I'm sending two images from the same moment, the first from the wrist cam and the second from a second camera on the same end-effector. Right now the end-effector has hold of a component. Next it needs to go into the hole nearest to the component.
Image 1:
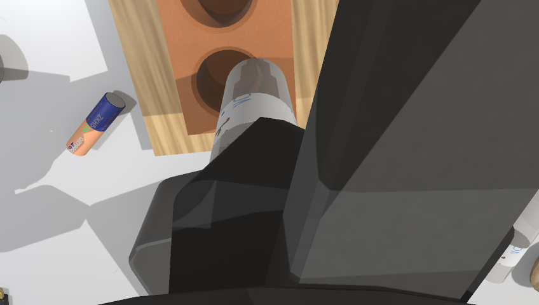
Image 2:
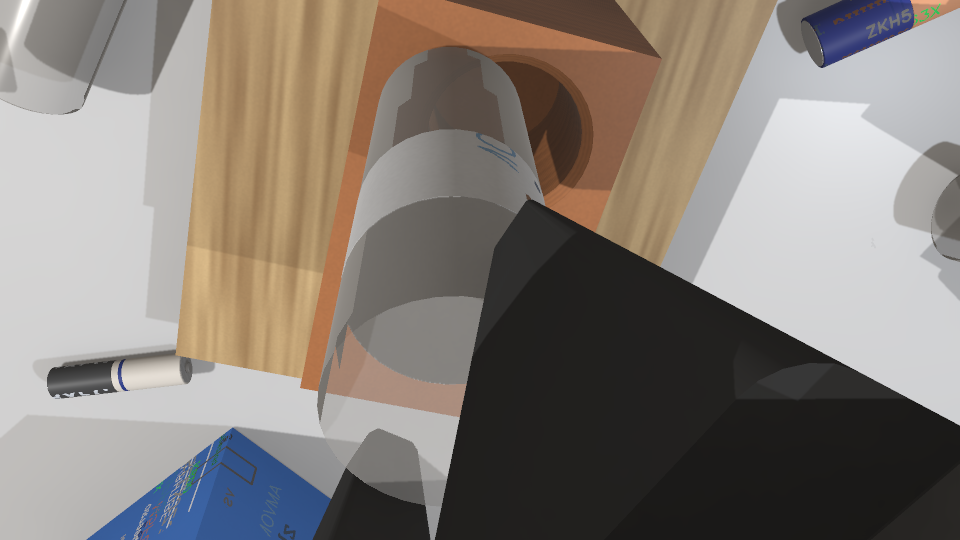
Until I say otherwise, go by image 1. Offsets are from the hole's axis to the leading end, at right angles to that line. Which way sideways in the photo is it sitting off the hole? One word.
right
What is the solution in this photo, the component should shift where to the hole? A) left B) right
A
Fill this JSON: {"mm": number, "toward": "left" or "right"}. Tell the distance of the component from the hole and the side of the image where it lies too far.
{"mm": 12.2, "toward": "right"}
